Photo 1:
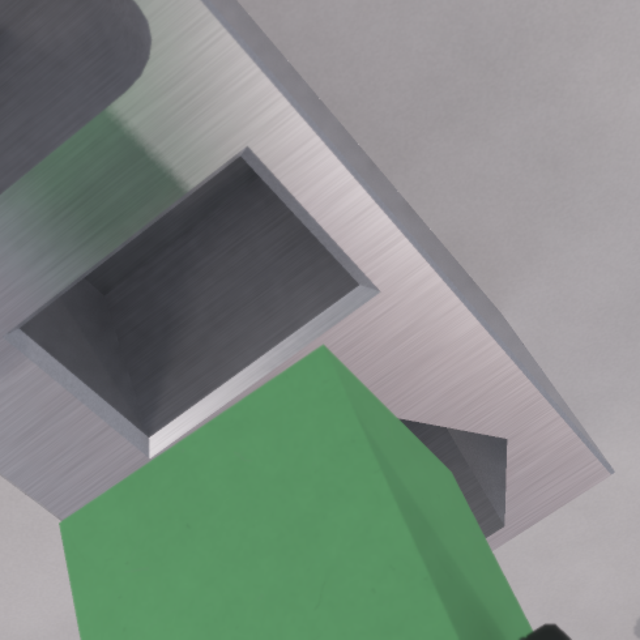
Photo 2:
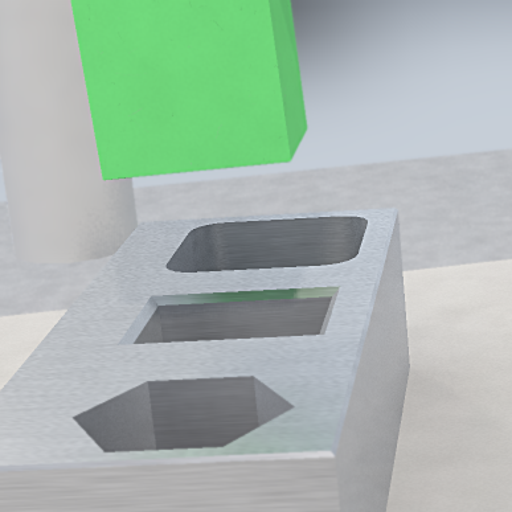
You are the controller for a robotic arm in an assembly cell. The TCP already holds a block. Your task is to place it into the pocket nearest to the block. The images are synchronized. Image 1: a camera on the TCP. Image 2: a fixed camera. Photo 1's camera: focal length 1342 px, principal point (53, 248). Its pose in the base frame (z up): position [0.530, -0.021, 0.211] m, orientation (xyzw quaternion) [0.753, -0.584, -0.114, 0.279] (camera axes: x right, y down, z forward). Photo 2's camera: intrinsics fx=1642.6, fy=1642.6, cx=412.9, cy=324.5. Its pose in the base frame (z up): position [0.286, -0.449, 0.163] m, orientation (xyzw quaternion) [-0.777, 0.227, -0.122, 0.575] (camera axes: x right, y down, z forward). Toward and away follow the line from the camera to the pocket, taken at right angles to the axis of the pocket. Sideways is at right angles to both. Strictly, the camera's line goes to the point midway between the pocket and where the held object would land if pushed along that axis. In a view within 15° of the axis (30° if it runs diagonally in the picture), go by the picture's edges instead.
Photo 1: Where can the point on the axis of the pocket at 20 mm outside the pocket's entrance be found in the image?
(228, 397)

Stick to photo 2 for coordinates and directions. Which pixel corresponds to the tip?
(209, 154)

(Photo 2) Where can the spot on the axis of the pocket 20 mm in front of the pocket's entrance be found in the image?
(224, 232)

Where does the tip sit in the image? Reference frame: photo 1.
(257, 495)

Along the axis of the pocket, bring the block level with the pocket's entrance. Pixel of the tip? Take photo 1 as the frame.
(188, 320)

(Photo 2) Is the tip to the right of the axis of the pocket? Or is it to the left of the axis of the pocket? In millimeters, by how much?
left, 2 mm

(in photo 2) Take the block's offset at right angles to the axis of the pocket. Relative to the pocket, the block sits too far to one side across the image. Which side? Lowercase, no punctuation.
left

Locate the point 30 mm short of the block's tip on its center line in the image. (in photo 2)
(188, 23)

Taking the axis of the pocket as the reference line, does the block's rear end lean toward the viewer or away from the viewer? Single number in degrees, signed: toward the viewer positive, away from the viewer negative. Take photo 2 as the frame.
0.8

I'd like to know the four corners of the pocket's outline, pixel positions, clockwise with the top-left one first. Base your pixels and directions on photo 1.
(20, 336), (244, 162), (364, 292), (151, 446)

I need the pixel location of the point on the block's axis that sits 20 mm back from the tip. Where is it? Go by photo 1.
(299, 618)

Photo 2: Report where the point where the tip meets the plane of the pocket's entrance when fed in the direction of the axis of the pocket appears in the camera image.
(226, 314)

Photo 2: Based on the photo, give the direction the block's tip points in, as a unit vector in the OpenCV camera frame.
[0.11, 0.94, 0.33]

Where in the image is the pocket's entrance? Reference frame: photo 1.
(194, 314)

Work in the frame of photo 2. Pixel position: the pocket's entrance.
(233, 314)

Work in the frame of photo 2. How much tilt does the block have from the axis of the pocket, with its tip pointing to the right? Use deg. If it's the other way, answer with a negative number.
2.5

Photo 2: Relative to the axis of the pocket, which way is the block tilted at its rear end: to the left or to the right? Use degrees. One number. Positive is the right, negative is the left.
-2.5

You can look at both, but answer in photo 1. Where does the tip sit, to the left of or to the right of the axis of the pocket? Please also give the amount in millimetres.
left, 1 mm
